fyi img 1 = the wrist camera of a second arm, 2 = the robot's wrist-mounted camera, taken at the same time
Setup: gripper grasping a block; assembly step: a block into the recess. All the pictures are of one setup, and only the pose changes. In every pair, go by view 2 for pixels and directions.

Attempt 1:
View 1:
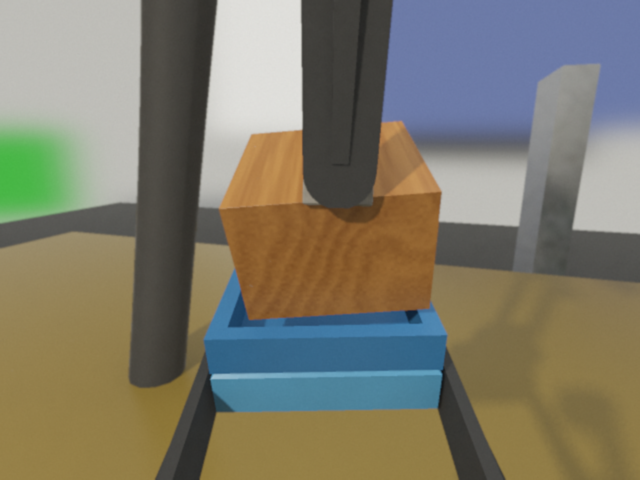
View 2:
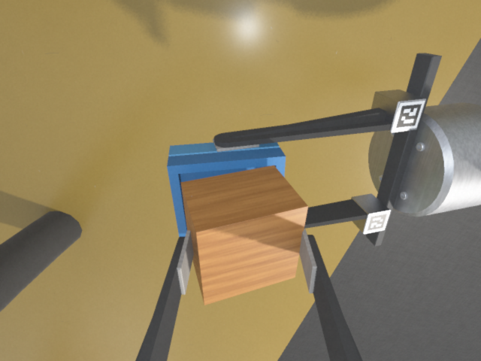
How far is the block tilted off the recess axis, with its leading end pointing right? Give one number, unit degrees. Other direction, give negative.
-10
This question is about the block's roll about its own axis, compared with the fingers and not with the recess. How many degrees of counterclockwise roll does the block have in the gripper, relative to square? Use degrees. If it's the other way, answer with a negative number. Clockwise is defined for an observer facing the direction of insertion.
-2

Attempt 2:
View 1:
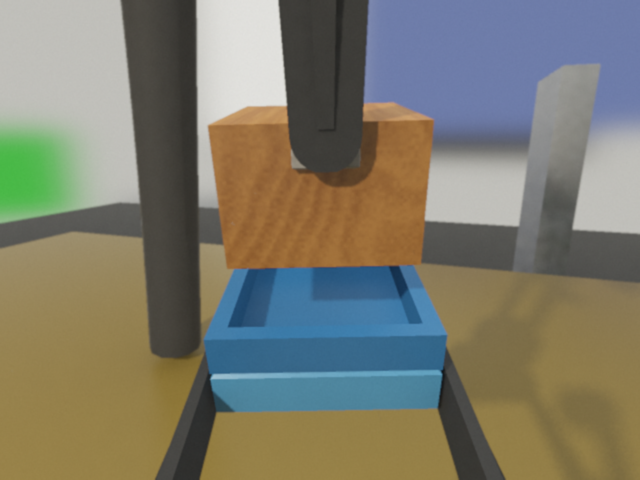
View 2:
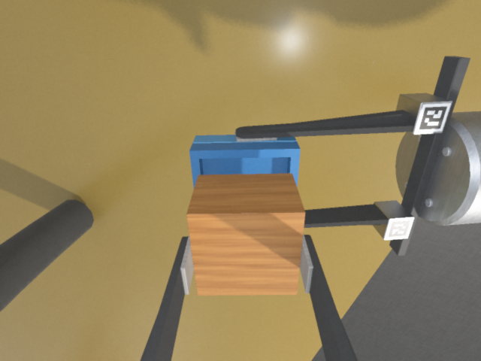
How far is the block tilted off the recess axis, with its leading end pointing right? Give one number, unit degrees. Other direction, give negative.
0
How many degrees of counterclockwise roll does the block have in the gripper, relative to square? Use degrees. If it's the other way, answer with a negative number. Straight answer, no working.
0

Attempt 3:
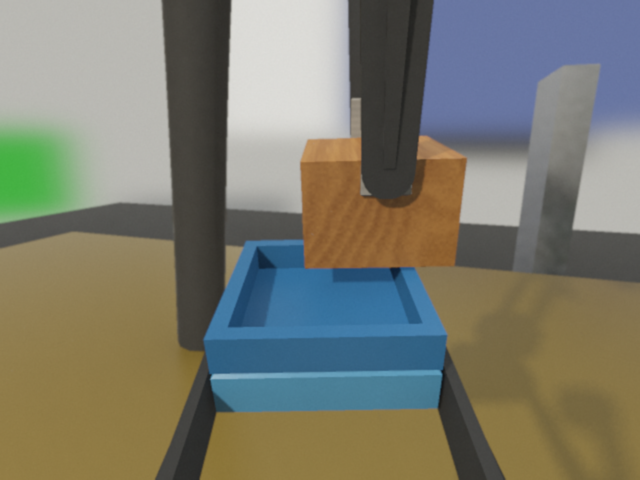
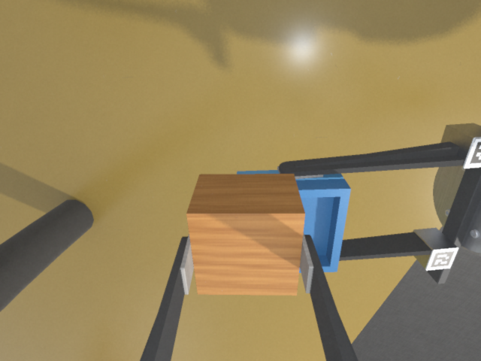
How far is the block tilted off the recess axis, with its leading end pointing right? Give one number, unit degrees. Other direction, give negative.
1
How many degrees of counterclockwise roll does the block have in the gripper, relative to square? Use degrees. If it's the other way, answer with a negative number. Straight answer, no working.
0

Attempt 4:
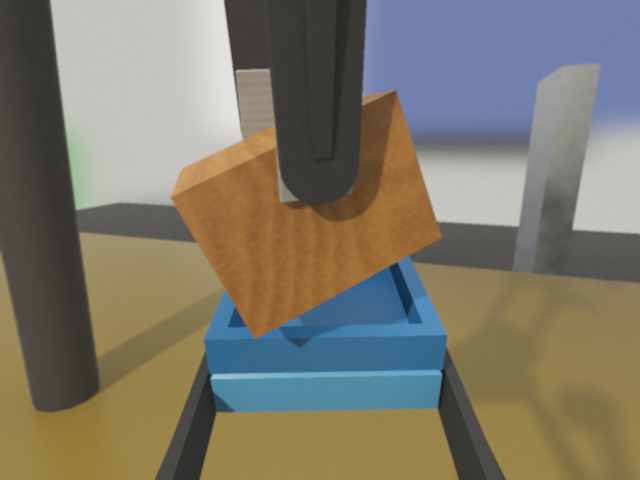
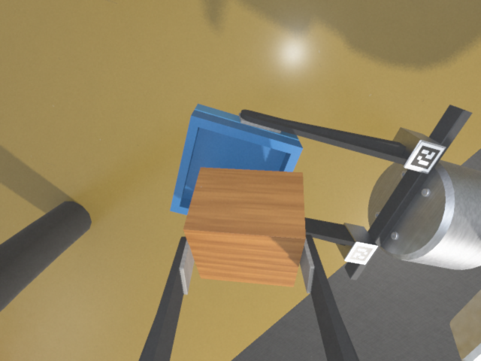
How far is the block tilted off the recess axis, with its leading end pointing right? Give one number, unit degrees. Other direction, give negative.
6
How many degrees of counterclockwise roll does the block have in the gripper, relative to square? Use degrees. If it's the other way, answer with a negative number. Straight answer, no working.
1

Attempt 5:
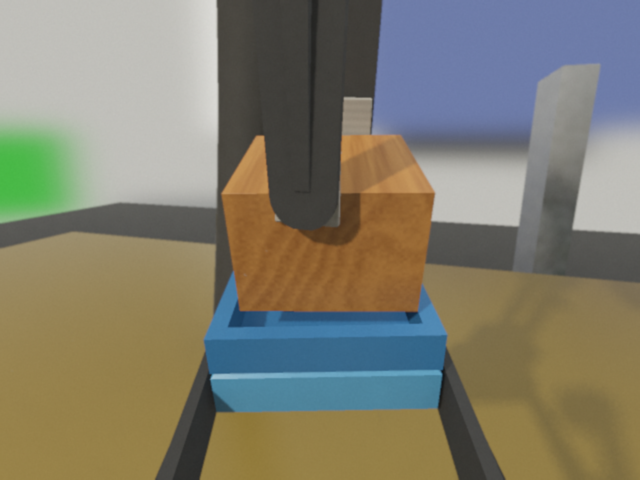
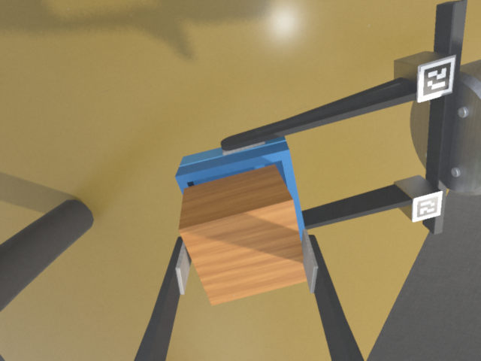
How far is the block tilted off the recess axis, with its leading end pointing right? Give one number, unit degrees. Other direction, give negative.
-6
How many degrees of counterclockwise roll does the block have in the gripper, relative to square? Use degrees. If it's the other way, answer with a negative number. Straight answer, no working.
12

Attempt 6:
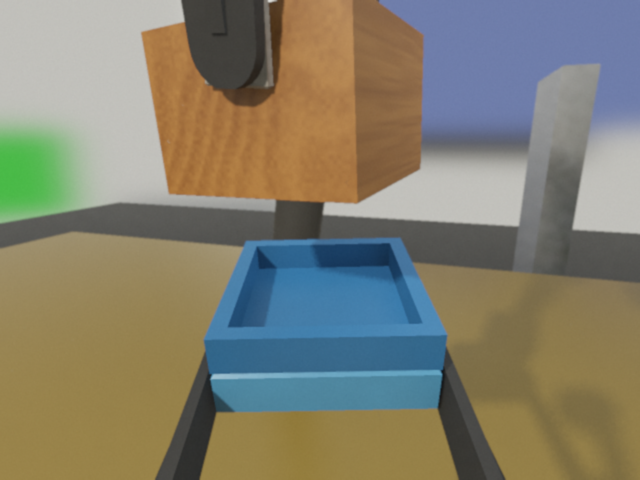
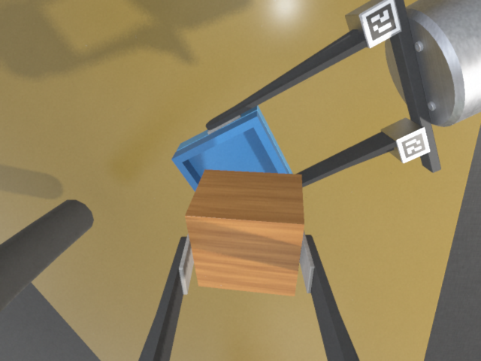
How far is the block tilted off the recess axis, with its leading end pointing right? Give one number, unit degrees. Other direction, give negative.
5
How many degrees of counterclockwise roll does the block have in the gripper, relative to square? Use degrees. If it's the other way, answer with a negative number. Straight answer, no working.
0
